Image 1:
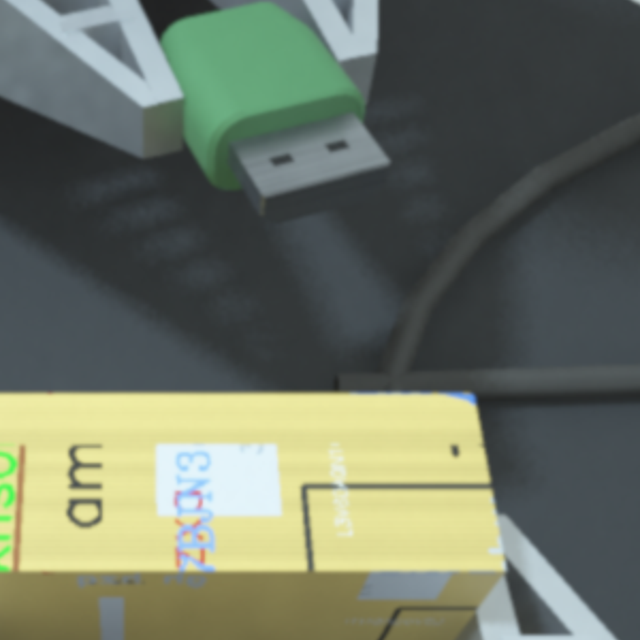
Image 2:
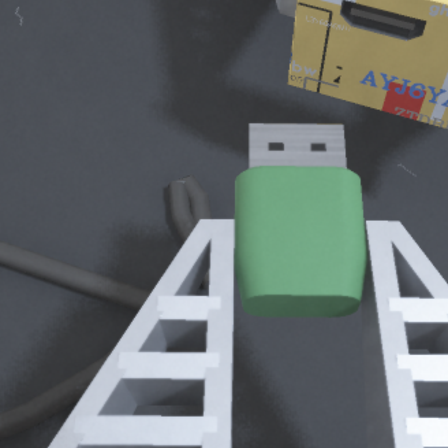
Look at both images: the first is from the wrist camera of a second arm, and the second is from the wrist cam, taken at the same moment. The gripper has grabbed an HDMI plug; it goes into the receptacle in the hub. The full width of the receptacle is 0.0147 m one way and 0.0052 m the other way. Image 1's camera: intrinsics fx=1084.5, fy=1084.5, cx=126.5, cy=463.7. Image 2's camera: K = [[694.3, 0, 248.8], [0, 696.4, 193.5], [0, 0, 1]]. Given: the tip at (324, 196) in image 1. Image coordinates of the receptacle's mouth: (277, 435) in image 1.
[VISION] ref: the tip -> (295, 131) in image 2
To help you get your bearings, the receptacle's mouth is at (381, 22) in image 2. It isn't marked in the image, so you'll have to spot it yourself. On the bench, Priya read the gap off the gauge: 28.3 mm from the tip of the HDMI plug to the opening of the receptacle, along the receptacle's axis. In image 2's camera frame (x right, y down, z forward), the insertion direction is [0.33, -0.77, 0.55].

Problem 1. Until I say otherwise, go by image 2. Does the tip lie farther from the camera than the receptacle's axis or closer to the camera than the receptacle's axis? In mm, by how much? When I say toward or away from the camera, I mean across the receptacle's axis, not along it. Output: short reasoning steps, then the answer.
Image 2: tip at (295, 131), receptacle at (381, 22)
Image 1: tip at (324, 196), receptacle at (277, 435)
Let g be the gap along the axis, d the offset away from image 2's camera, and s the offset to the right in image 2
s ≈ -6.6 mm
In image 2 it looks 18.9 mm out along the axis: 0.65 g + 0.76 d + 0.03 s = 18.9
In image 1 it looks 23.7 mm out along the axis: 0.86 g - 0.51 d + 0.02 s = 23.7
Solving: g = 28.3 mm, d = 0.9 mm
Answer: 0.9 mm farther

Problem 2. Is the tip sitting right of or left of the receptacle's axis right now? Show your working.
Tip at (295, 131), receptacle at (381, 22)
Gap along the axis ≈ 28.3 mm
Pushed straight in, it lands at (343, 13)
Its miss has a component of 38.5 px left
Scale that way ≈ 5.79 px/mm
Offset = 38.5 / 5.79 = 6.6 mm
Answer: left

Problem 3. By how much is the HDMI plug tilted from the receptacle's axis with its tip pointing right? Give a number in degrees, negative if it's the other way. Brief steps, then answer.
Tip at (295, 131)
20 mm back along its center line: (299, 252)
If it were straight, that would be at (251, 237)
The difference has a component of 49.7 px right
At about 7.33 px/mm, that's 49.7 / 7.33 = 6.8 mm
Its tail end leans asin(6.8 / 20) = 20° that way, so its tip points left
Answer: -20

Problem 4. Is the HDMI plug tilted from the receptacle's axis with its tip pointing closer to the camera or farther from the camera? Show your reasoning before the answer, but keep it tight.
If it were straight, the HDMI plug would be seen about 51° from end-on
It's seen about 56° from end-on
Its tail end leans 56 - 51 = 5° farther from the camera, so its tip points closer to the camera
Answer: closer
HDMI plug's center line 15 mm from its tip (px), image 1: (265, 109)
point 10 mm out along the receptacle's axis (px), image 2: (367, 60)
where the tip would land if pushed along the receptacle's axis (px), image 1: (353, 437)

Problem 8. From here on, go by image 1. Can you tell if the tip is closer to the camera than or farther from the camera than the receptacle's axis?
farther

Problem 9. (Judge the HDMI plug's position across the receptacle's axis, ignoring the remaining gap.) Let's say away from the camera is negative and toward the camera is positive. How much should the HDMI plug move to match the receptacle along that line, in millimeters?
+1.6 mm
